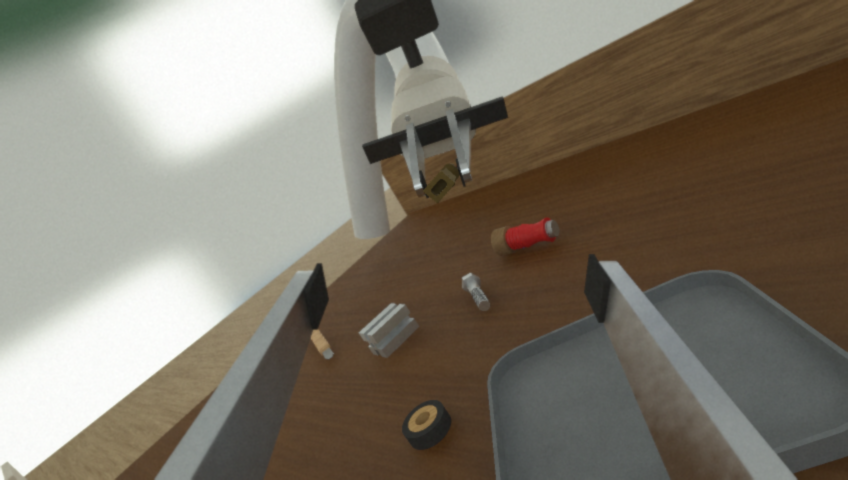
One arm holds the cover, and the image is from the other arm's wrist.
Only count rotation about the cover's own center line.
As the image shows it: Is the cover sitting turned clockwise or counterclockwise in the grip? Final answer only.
Counterclockwise
